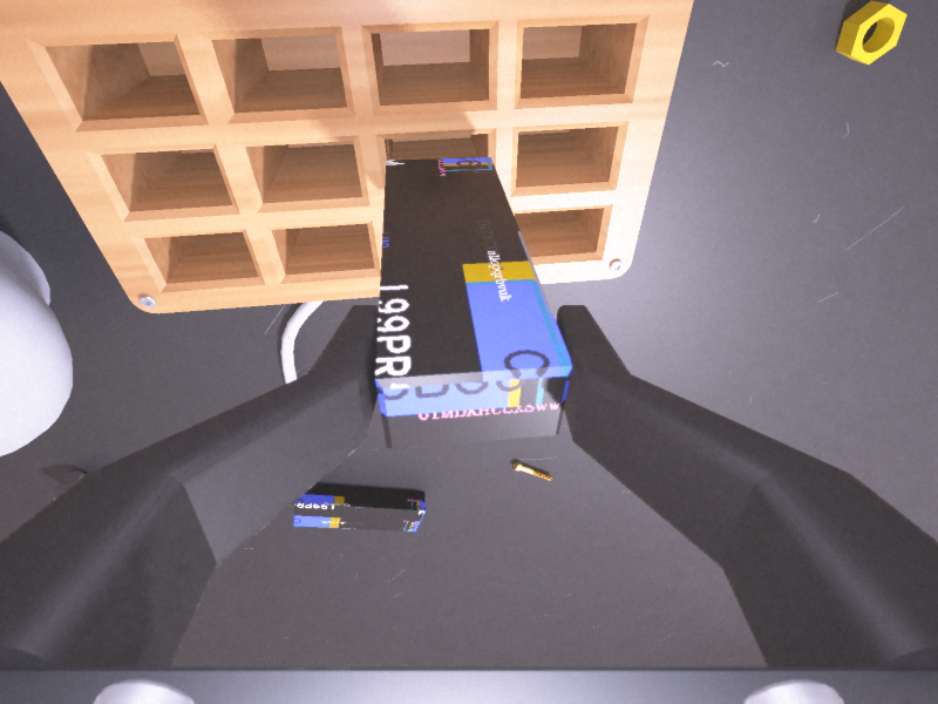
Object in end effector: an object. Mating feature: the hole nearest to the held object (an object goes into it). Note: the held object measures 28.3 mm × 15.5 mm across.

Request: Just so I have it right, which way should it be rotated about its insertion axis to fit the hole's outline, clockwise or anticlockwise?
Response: Anticlockwise
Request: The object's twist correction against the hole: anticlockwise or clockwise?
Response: The twist correction is anticlockwise.
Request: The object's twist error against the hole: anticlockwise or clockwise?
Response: The twist error is clockwise.
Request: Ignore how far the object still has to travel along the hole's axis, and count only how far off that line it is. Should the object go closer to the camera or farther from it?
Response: Closer
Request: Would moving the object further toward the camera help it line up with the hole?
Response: Yes
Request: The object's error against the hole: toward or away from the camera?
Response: Away
